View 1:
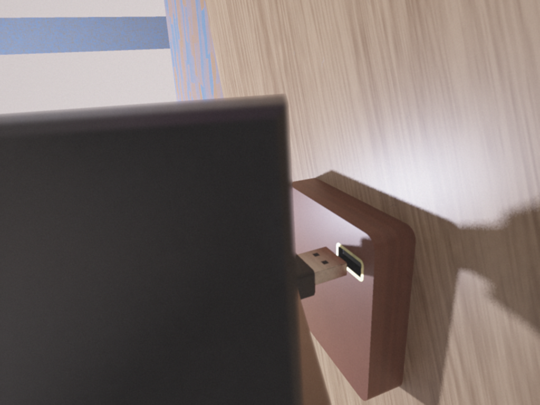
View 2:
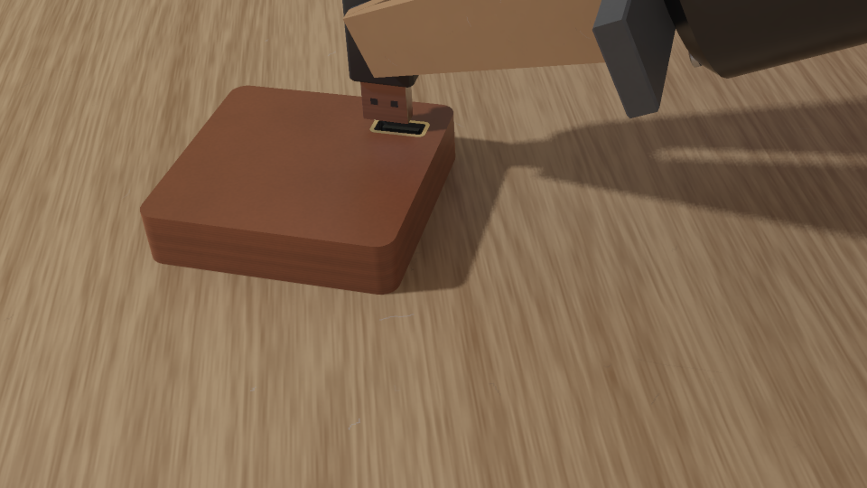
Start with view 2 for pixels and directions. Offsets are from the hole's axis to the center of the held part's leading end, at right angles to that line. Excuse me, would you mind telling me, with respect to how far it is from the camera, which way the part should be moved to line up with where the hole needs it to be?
Nearer the camera

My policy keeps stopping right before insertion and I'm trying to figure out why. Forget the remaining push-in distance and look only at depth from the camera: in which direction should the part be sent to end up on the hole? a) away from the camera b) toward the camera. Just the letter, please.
b

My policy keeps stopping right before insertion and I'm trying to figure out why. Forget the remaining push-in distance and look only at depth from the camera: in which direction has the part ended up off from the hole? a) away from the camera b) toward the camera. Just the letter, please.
a

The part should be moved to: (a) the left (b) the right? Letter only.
b

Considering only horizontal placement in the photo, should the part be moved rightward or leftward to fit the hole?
It should be moved rightward.
